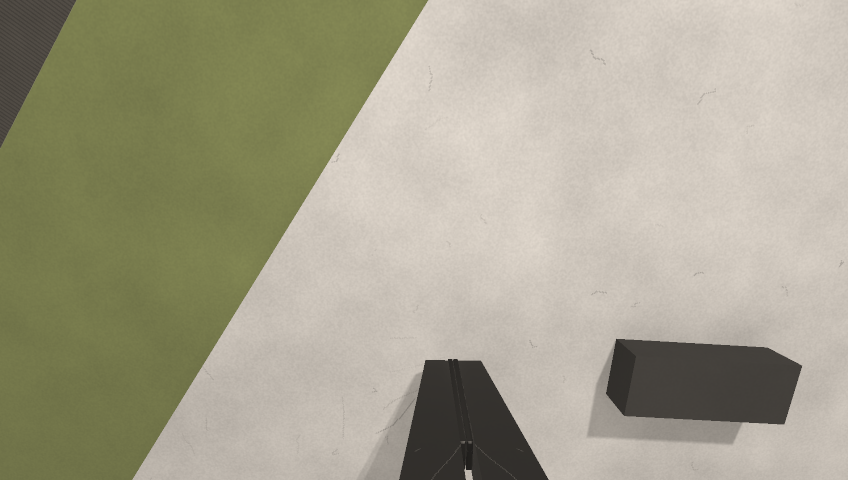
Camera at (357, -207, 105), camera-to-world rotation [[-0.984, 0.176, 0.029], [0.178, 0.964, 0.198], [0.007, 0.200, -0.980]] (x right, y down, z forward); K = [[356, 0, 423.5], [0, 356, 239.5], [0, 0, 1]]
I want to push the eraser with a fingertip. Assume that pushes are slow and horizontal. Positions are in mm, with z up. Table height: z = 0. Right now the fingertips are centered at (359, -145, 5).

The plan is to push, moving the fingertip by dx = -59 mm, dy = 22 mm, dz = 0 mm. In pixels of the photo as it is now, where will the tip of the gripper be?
(647, 400)

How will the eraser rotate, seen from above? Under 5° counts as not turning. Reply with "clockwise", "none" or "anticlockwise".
anticlockwise

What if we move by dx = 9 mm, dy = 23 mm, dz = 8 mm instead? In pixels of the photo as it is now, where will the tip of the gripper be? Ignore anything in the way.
(438, 457)

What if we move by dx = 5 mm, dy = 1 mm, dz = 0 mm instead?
(435, 374)

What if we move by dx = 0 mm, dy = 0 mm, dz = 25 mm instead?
(461, 426)
